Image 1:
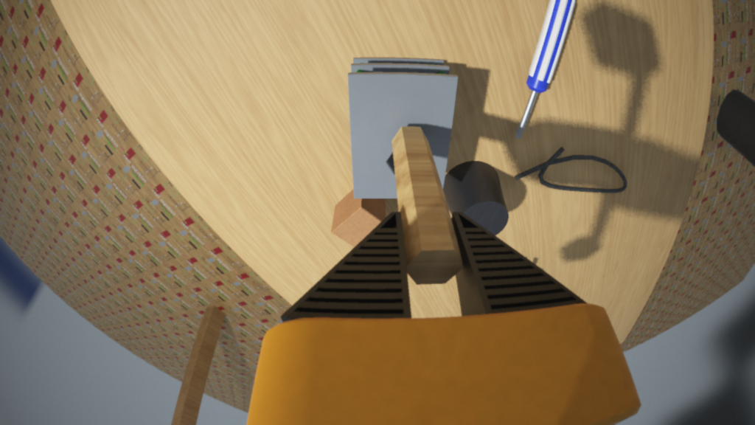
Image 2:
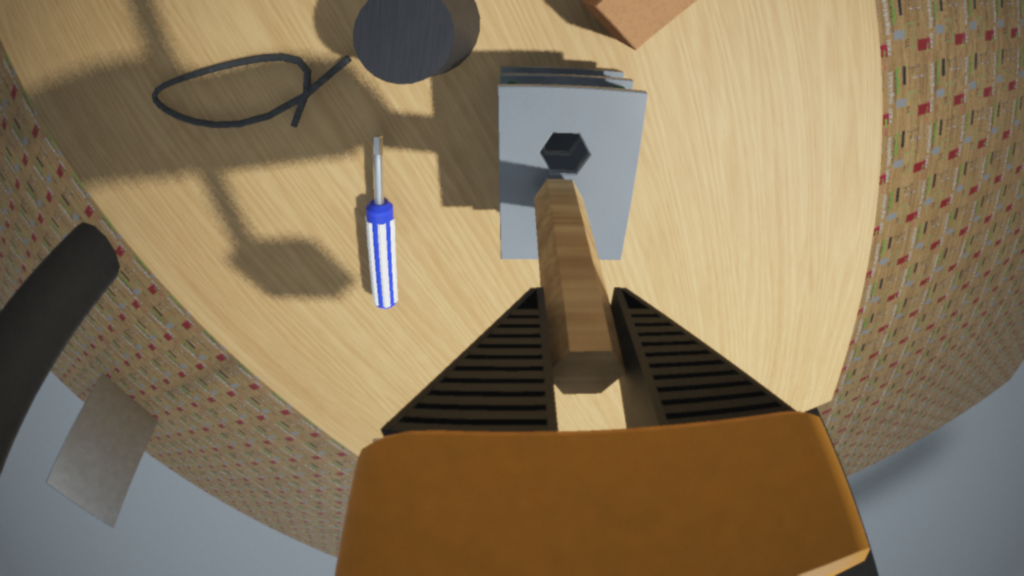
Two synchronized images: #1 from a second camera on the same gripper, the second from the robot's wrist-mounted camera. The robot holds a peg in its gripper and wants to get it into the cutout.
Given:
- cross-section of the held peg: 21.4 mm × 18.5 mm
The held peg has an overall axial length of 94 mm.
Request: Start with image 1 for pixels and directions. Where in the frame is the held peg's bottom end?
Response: (410, 141)
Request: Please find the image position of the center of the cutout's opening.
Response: (404, 162)
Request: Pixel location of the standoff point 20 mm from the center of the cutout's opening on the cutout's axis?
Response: (406, 179)
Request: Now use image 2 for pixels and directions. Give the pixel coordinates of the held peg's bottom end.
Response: (558, 198)
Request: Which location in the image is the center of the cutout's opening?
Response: (564, 154)
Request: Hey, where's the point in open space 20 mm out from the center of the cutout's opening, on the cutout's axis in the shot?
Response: (570, 173)
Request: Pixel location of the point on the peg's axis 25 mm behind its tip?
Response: (563, 229)
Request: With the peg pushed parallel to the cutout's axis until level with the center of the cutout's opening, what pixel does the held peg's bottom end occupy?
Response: (557, 191)
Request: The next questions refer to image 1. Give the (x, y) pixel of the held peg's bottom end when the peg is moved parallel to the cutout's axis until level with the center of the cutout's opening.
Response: (409, 136)
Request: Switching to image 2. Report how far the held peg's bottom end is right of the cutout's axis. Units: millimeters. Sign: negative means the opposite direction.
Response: -6.9
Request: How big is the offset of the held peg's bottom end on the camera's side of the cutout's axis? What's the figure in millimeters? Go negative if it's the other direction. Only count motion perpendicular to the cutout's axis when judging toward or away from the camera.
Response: -17.0
